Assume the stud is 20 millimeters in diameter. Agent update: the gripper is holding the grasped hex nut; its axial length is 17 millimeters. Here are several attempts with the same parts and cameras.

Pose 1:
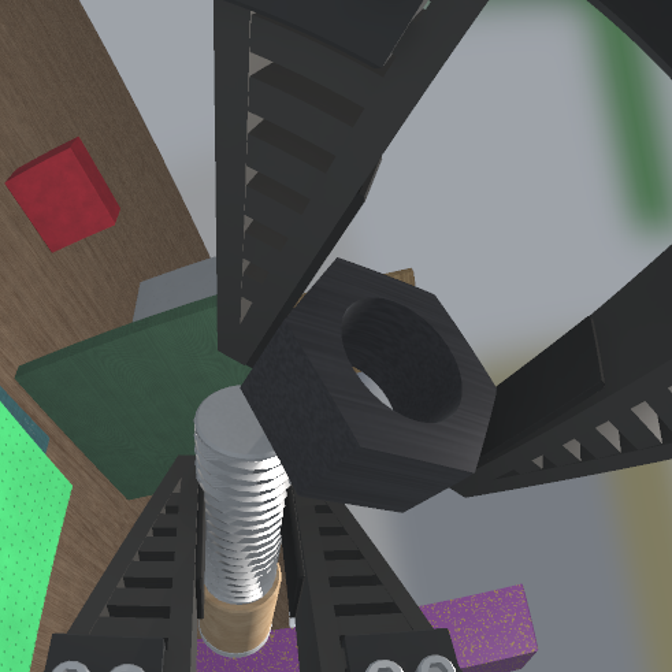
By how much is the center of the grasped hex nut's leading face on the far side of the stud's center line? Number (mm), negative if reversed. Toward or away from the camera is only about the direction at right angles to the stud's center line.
-3.2
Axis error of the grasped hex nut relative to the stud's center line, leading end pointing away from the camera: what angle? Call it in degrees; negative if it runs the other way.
13
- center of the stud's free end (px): (248, 417)
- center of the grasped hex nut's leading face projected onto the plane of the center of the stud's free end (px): (338, 444)

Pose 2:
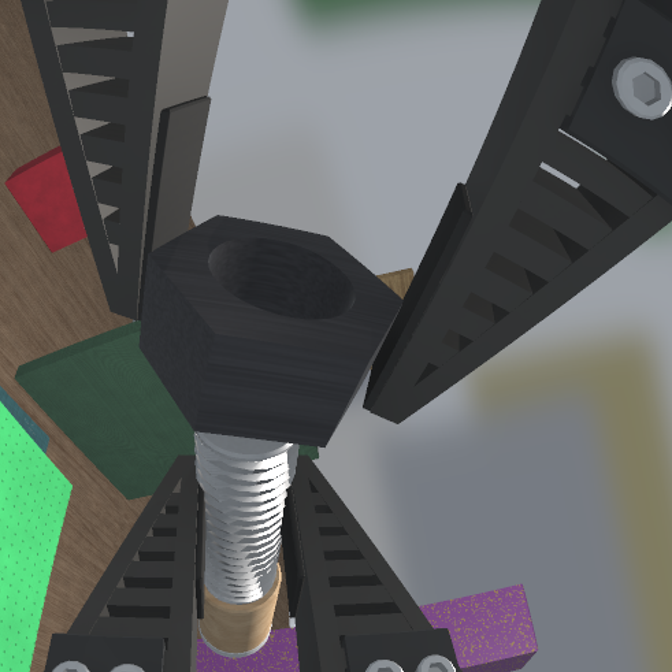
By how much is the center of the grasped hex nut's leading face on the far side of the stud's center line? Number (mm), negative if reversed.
-1.8
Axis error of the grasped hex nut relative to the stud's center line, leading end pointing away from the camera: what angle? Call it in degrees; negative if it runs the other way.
3
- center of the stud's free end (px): (248, 417)
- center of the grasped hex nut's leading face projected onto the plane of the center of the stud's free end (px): (252, 424)

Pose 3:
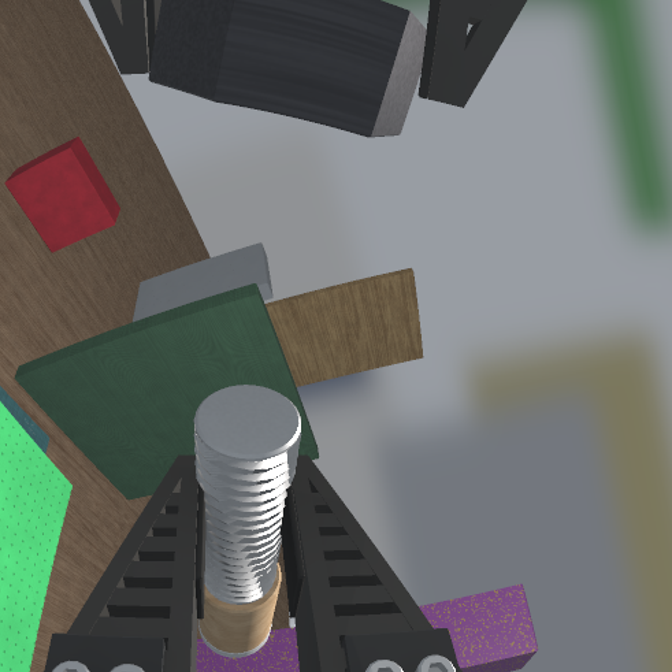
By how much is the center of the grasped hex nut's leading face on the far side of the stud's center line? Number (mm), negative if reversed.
11.2
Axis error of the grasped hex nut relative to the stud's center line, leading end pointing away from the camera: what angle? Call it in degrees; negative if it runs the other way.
-2
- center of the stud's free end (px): (248, 417)
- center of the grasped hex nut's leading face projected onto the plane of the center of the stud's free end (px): (262, 378)

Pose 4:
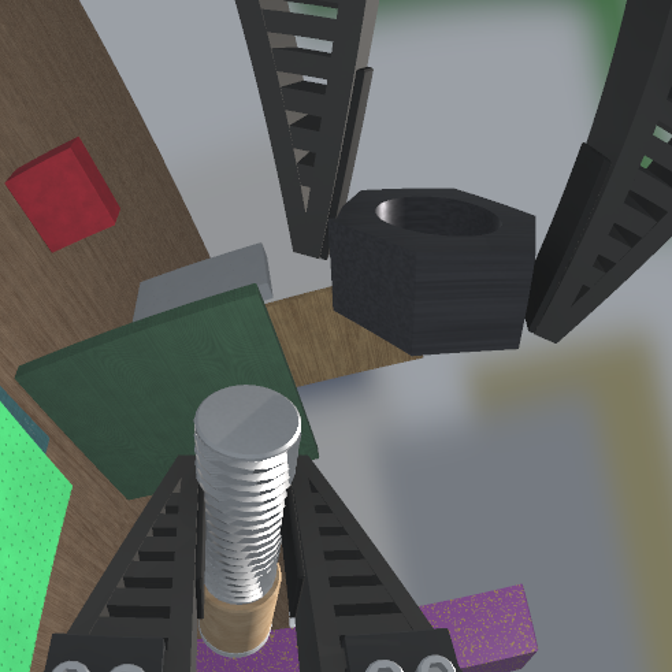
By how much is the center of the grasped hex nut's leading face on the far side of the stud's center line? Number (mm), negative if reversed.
18.3
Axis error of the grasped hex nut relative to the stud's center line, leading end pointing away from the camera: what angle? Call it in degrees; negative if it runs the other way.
-1
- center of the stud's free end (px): (248, 417)
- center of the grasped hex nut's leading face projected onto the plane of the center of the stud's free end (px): (408, 388)

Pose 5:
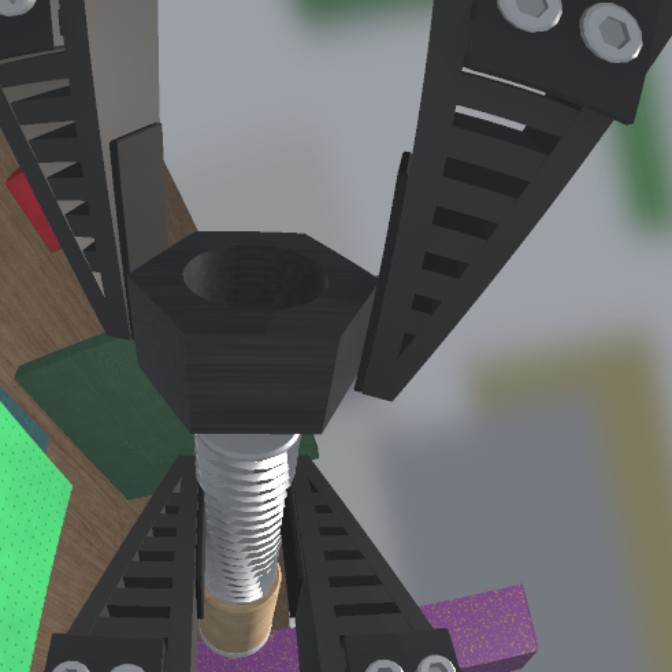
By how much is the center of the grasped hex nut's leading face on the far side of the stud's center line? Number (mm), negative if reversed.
0.0
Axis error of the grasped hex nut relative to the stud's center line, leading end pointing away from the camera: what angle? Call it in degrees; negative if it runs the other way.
0
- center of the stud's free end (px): (248, 417)
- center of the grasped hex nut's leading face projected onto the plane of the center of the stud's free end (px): (248, 417)

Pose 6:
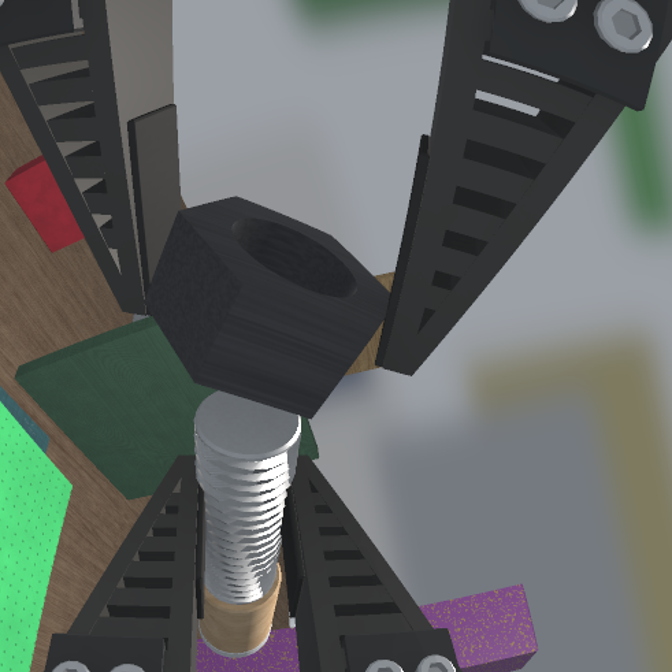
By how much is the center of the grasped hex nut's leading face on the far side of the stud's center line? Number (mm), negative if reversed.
4.3
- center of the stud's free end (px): (248, 417)
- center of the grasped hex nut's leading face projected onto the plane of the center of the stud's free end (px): (246, 401)

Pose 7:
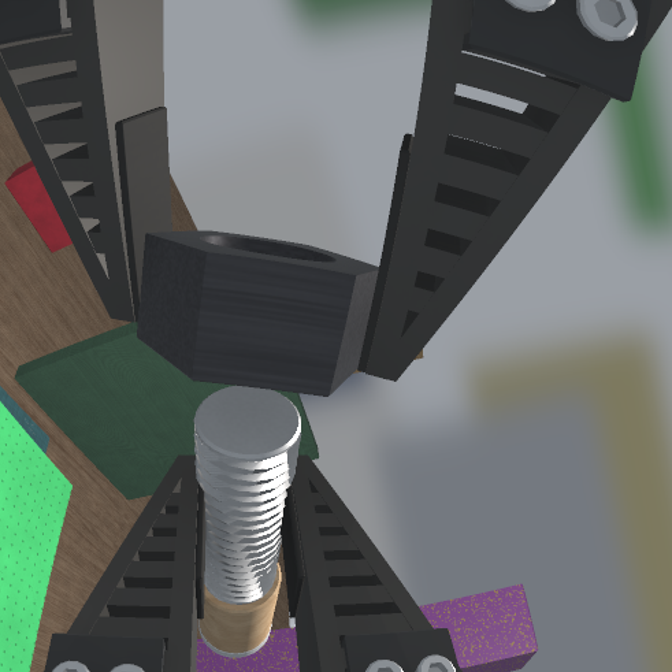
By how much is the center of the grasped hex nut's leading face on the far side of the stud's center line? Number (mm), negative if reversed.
0.4
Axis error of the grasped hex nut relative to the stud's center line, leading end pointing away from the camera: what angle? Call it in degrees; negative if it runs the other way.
-18
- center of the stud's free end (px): (248, 417)
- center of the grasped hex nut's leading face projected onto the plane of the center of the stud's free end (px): (248, 415)

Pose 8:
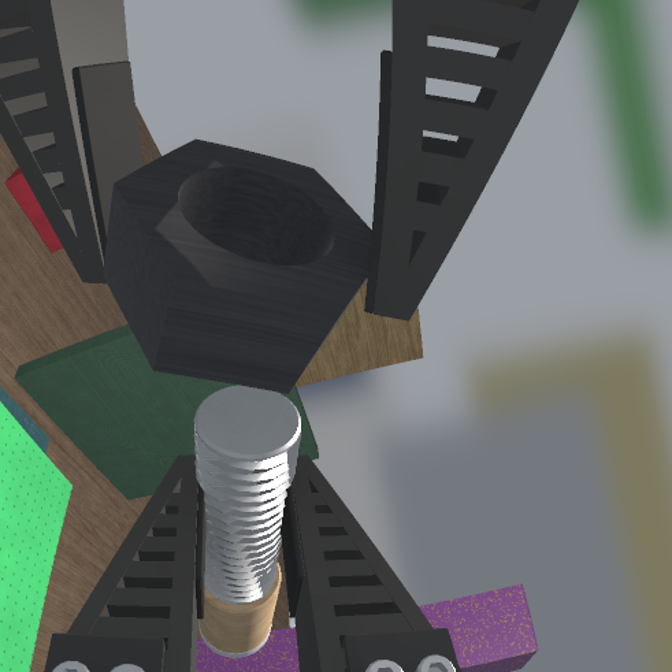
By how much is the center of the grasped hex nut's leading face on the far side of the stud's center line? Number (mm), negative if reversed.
1.3
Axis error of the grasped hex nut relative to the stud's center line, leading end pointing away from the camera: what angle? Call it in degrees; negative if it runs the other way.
15
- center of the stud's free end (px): (248, 417)
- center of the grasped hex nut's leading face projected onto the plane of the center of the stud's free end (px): (223, 411)
